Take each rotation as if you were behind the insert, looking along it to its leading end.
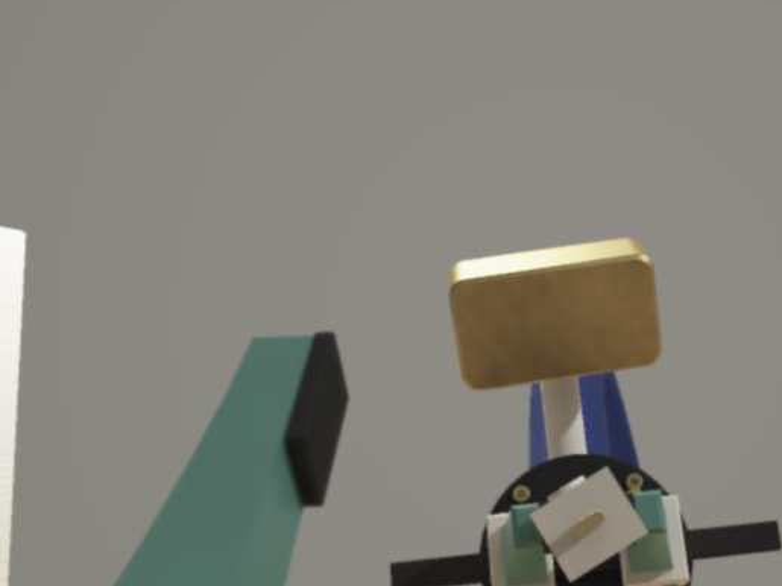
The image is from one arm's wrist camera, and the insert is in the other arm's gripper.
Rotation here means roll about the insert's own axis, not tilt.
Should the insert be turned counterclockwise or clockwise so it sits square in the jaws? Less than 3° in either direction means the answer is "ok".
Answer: counterclockwise
